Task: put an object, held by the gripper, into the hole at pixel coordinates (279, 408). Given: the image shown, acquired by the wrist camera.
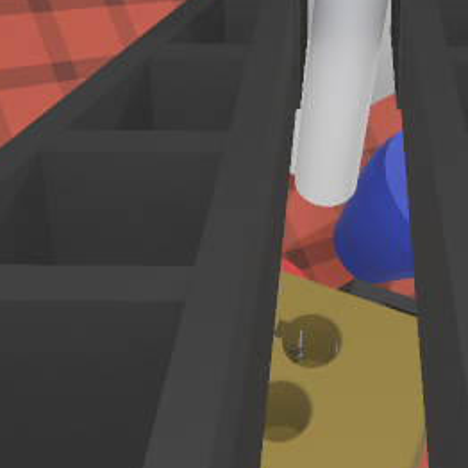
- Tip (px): x=325, y=181
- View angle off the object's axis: 40.4°
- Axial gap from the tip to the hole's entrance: 0.0437 m
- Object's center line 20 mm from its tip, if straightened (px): x=329, y=96
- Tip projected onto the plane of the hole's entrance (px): x=319, y=330
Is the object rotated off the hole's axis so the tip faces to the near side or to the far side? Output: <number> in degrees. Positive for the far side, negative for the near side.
1.4
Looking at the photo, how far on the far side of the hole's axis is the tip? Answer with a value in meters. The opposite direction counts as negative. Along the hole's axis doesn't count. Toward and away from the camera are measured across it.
0.0160
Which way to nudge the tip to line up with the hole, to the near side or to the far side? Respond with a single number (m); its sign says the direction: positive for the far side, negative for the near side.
-0.0160
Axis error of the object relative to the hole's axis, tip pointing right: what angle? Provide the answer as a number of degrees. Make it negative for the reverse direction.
-3.8
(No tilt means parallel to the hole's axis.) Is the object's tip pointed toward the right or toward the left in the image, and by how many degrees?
Toward the left, 3.8°
